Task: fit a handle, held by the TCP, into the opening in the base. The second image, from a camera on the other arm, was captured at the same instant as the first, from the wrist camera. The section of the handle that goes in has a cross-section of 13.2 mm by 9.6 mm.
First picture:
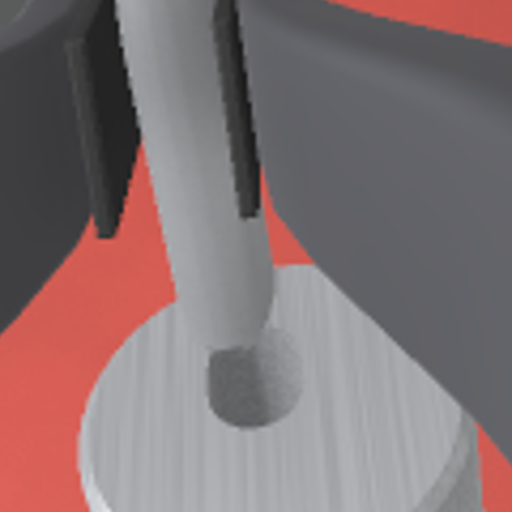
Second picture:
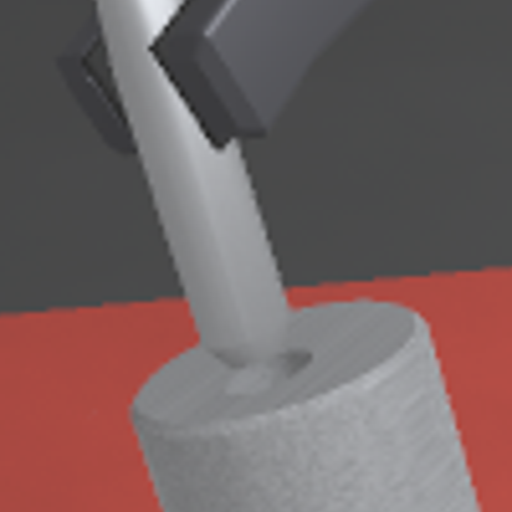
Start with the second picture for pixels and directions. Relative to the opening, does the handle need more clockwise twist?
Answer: No.

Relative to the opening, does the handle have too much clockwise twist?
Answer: Yes.
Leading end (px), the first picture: [235, 327]
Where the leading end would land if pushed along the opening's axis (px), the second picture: [263, 383]
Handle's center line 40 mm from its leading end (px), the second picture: [165, 78]
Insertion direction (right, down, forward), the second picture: [0.30, 0.91, 0.29]
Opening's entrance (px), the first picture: [255, 375]
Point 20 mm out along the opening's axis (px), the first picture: [231, 245]
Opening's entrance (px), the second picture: [268, 372]

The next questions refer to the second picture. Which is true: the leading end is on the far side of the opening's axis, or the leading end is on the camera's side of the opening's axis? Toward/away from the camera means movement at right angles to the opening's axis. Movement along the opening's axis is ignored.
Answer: Camera's side
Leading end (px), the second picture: [255, 356]
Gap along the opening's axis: 4.0 mm
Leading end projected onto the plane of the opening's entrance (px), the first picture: [239, 352]
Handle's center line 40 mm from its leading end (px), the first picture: [180, 44]

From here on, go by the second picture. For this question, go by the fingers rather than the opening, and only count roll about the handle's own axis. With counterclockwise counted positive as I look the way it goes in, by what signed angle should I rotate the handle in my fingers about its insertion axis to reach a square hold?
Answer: 15°
